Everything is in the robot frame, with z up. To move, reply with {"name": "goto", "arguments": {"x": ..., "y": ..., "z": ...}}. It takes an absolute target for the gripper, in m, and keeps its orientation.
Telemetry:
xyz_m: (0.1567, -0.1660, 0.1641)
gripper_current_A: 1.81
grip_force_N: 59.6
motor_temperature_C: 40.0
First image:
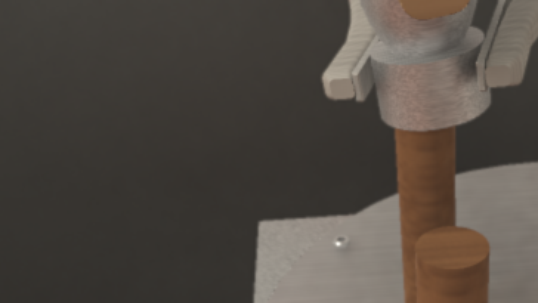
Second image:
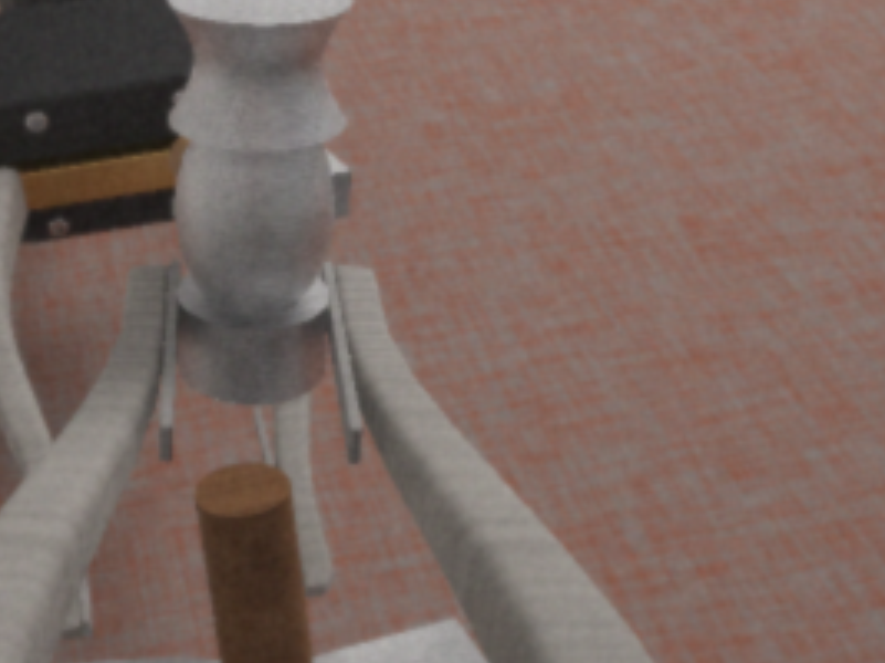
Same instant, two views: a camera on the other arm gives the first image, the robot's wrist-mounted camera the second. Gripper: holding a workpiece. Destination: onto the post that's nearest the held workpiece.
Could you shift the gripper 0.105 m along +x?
{"name": "goto", "arguments": {"x": 0.2617, "y": -0.1660, "z": 0.1641}}
